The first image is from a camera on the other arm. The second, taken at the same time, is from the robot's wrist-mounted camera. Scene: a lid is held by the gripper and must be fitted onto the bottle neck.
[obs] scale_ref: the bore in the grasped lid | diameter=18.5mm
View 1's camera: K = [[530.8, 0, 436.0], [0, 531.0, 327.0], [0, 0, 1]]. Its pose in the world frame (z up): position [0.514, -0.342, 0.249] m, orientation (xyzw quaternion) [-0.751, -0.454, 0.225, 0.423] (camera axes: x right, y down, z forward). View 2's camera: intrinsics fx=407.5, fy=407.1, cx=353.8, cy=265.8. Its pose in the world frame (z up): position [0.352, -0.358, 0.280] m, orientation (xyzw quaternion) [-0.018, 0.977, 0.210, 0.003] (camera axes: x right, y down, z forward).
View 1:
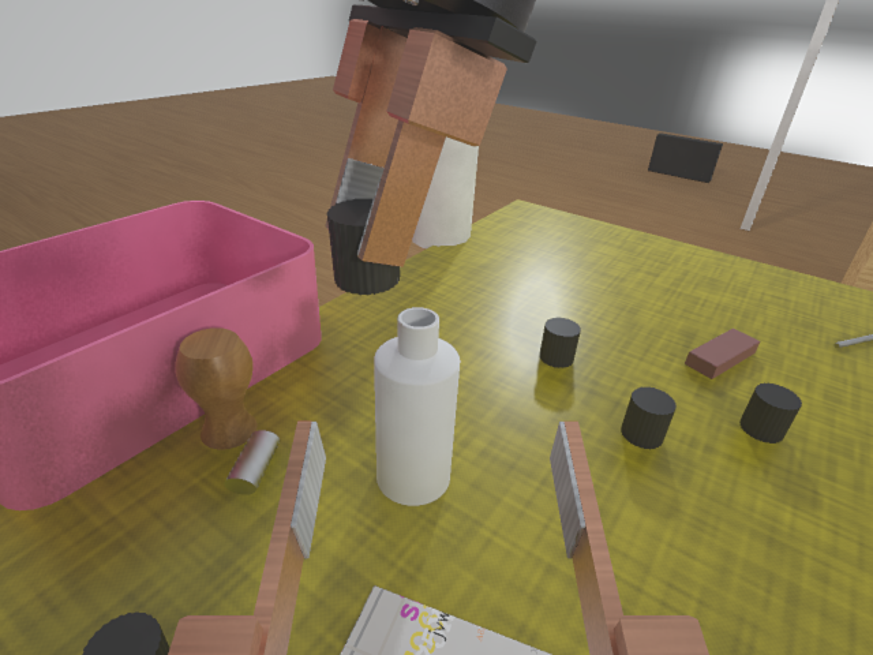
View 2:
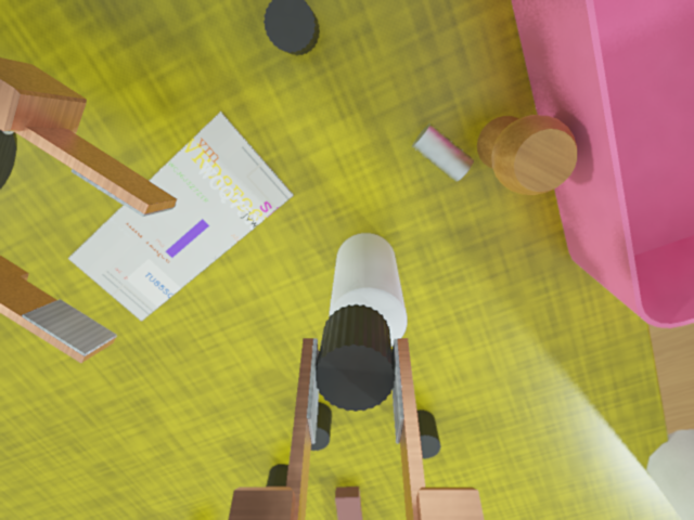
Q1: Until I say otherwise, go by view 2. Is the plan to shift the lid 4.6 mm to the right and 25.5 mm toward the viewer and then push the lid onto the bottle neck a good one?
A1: No. That move goes the wrong way. Swing the lid's tail end 2.8° away from the viewer, pivoting on its leading end. Shift the lid 4.6 mm to the right and 25.5 mm away from the viewer. Then push it straight on.
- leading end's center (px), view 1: (367, 278)
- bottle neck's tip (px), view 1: (418, 317)
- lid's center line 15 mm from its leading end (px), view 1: (364, 241)
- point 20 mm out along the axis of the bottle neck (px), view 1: (419, 275)
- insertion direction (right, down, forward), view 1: [-0.05, 0.84, 0.54]
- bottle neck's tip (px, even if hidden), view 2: (368, 347)
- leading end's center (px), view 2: (356, 333)
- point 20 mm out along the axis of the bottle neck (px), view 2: (369, 377)
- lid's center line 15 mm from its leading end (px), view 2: (355, 358)
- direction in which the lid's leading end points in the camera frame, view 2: [0.03, -0.37, 0.93]
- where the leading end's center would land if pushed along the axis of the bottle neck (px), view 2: (357, 297)
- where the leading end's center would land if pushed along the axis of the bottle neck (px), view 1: (369, 338)
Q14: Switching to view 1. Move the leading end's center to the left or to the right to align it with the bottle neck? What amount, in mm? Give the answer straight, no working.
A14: 20.3 mm right
